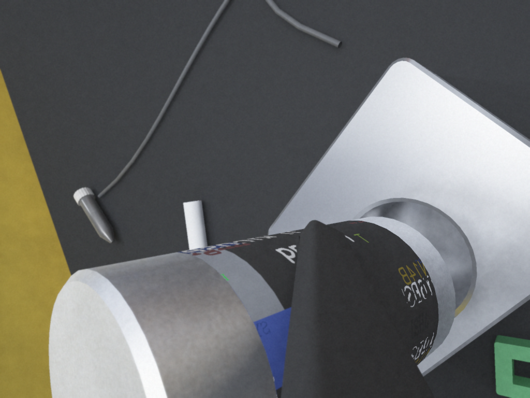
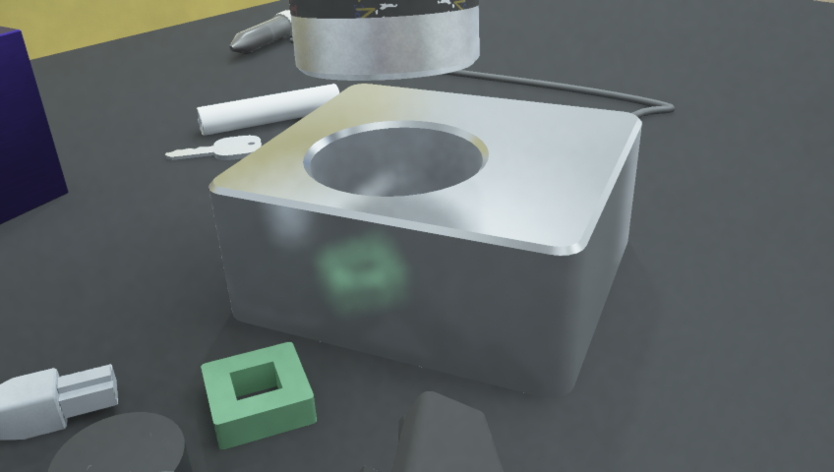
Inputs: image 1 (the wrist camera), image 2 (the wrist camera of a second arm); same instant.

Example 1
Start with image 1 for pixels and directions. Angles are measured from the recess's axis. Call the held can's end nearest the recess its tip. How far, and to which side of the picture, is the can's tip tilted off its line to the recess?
9° to the right
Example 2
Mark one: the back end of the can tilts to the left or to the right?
left
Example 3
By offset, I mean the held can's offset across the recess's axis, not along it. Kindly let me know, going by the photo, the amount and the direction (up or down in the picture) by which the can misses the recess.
Down, 2 mm
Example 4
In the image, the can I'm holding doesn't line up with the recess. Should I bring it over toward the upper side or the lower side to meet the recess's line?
upper
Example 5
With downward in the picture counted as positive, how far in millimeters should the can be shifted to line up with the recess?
-2 mm
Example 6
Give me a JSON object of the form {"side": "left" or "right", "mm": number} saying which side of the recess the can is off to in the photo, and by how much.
{"side": "right", "mm": 2}
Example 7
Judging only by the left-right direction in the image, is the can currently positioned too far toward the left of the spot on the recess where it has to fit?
No
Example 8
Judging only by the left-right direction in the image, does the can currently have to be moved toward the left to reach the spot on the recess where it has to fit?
Yes
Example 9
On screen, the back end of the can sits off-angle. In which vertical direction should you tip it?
Down
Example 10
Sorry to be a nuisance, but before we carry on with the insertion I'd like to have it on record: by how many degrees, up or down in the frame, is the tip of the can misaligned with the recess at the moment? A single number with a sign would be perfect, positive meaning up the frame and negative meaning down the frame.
-2°
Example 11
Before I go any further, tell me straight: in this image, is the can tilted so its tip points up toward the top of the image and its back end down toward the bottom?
No
